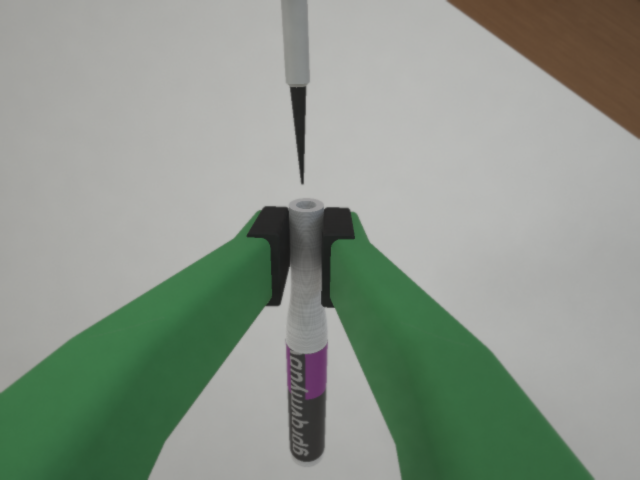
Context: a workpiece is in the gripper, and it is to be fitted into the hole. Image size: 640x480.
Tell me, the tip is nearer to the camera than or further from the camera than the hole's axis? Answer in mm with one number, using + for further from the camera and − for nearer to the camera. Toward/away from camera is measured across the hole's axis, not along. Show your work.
Tip at x=302, y=184, hole at x=306, y=204
Gap along the axis ≈ 7.0 mm
Pushed straight in, it lands at x=302, y=203
Its miss has a component of 1.4 px further from the camera
Scale that way ≈ 1.16 px/mm
Offset = 1.4 / 1.16 = 1.2 mm
Answer: 1.2

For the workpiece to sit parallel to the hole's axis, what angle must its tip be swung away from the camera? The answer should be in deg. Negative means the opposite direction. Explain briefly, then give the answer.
If it were straight, the workpiece would be seen about 69° from end-on
It's seen about 68° from end-on
Its rear end leans 69 - 68 = 1° nearer to the camera, so its tip points further from the camera
Answer: -1

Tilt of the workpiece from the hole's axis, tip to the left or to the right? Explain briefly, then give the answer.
Tip at x=302, y=184
50 mm back along its center line: x=294, y=12
If it were straight, that would be at x=301, y=12
The difference has a component of 6.2 px to the left
At about 3.66 px/mm, that's 6.2 / 3.66 = 1.7 mm
Its rear end leans asin(1.7 / 50) = 2° that way, so its tip points to the right
Answer: right
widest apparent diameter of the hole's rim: 20 px
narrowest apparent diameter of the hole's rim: 8 px
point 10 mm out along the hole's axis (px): x=306, y=176
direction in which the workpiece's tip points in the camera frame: [0.02, 0.86, 0.50]
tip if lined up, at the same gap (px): x=306, y=185
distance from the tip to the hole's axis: 1.7 mm
